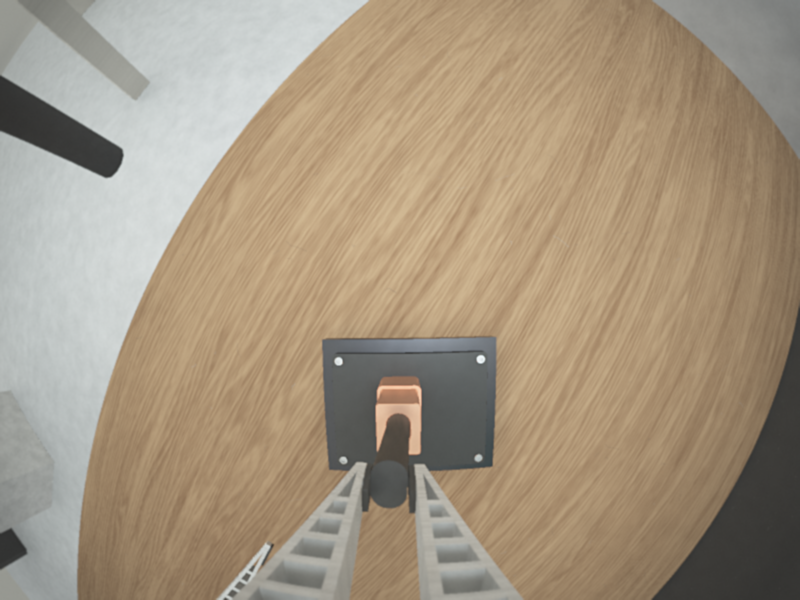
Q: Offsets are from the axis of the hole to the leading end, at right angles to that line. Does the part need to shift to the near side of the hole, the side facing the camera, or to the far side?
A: far
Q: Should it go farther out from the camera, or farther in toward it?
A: Farther out from the camera, 1 mm.
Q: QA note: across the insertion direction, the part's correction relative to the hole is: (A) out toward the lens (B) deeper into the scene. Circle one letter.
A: B
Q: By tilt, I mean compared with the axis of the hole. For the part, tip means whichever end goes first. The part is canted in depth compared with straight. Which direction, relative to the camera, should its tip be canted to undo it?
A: Toward the camera
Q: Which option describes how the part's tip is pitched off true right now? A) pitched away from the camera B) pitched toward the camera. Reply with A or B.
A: A
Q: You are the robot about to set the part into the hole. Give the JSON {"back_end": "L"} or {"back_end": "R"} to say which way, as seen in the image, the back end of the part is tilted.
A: {"back_end": "L"}
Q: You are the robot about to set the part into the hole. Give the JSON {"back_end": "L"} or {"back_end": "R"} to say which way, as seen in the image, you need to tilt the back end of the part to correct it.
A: {"back_end": "R"}
